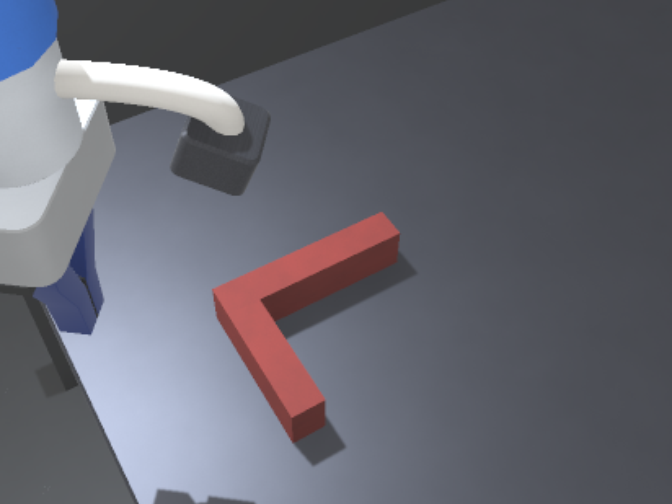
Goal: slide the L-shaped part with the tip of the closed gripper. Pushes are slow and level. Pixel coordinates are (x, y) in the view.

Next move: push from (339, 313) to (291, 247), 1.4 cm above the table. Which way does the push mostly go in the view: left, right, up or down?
up

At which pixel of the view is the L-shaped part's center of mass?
(297, 309)

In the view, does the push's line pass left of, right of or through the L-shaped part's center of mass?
Right of it

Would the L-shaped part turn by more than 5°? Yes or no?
Yes
